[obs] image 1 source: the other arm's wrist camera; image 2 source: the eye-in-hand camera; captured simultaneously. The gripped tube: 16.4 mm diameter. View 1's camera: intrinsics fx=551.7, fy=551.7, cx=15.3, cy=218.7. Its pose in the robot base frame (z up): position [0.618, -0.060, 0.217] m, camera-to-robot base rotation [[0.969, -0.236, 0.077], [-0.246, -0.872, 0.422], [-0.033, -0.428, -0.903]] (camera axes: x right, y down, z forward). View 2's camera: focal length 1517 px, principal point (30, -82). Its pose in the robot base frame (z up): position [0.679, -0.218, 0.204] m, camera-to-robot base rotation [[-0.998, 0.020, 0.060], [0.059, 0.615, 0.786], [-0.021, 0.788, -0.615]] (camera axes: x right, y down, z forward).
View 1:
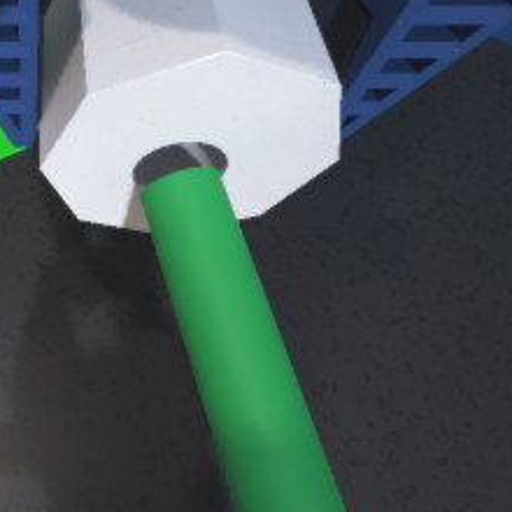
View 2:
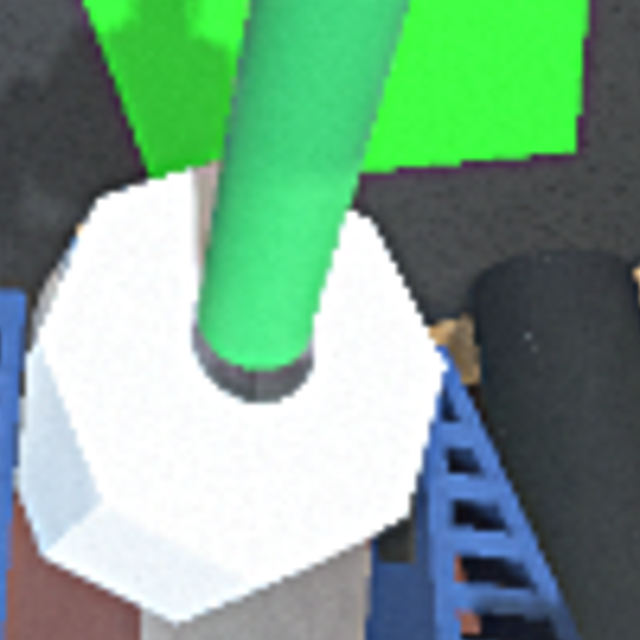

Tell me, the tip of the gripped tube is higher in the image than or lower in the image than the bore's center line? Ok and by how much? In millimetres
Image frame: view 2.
3 mm higher
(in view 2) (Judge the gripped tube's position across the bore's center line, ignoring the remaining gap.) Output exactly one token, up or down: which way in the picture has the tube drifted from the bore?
up
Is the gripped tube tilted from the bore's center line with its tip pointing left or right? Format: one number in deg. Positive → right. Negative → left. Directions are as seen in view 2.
11
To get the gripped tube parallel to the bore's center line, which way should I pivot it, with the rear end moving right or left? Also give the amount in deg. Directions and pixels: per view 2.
11 degrees right
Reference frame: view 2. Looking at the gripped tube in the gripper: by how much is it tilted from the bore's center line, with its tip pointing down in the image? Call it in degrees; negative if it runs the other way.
9
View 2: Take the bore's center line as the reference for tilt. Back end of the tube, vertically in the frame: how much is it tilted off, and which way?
9°, up
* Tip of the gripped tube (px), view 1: (179, 186)
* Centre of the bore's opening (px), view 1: (179, 170)
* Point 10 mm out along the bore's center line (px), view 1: (186, 213)
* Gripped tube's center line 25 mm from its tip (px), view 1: (219, 304)
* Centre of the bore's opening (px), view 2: (253, 336)
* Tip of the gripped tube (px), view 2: (255, 313)
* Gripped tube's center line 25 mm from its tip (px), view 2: (276, 221)
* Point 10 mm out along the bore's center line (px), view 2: (276, 314)
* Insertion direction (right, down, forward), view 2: [-0.19, 0.53, 0.83]
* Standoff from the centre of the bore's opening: 2 mm
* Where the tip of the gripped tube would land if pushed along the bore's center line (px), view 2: (250, 318)
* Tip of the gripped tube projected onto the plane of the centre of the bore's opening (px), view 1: (177, 177)
